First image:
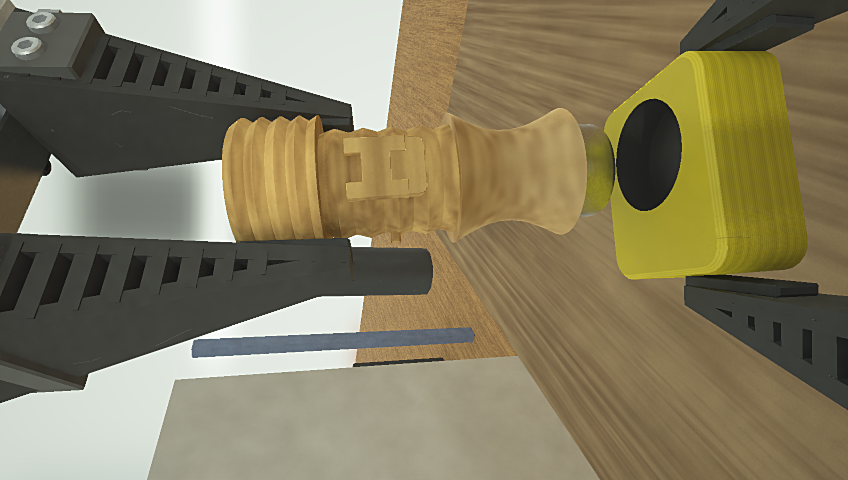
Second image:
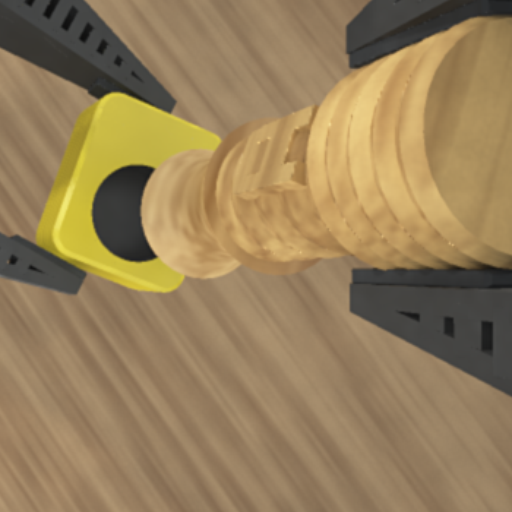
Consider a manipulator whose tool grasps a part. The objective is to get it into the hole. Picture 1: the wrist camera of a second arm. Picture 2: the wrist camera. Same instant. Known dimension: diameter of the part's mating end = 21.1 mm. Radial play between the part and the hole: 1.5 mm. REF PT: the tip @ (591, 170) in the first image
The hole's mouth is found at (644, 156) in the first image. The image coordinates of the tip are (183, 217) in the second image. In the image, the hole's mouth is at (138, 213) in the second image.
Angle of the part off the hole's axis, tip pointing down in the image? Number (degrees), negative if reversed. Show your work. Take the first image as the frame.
Tip at (591, 170)
50 mm back along its center line: (376, 183)
If it were straight, that would be at (375, 174)
The difference has a component of 8.1 px down in the image
At about 4.56 px/mm, that's 8.1 / 4.56 = 1.8 mm
Its rear end leans asin(1.8 / 50) = 2° that way, so its tip points up in the image
Answer: -2
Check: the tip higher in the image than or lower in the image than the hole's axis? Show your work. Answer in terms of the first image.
Tip at (591, 170), hole at (644, 156)
Gap along the axis ≈ 8.7 mm
Pushed straight in, it lands at (627, 169)
Its miss has a component of 13.4 px down in the image
Scale that way ≈ 4.49 px/mm
Offset = 13.4 / 4.49 = 3.0 mm
Answer: lower
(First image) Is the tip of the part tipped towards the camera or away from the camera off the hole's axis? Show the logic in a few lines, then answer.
If it were straight, the part would be seen about 64° from end-on
It's seen about 62° from end-on
Its rear end leans 64 - 62 = 2° towards the camera, so its tip points away from the camera
Answer: away
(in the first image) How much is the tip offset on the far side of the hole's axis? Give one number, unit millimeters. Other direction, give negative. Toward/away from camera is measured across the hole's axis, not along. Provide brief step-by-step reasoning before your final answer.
The first image: tip at (591, 170), hole at (644, 156)
The second image: tip at (183, 217), hole at (138, 213)
Let g be the gap along the axis, d the offset away from the first image's camera, and s the offset downward in the first image
s ≈ 3.0 mm
In the first image it looks 10.9 mm out along the axis: 0.85 g + 0.52 d - 0.01 s = 10.9
In the second image it looks 2.8 mm across the axis (down is positive): 0.74 d - 0.67 s = 2.8
Solving: g = 8.9 mm, d = 6.5 mm
Answer: 6.5
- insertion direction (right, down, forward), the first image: [1.00, -0.03, 0.09]
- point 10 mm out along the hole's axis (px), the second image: (157, 210)
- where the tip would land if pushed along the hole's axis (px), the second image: (165, 220)
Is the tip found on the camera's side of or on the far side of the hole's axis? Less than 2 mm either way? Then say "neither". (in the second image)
far side
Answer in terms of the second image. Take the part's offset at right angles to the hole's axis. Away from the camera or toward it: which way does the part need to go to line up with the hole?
toward
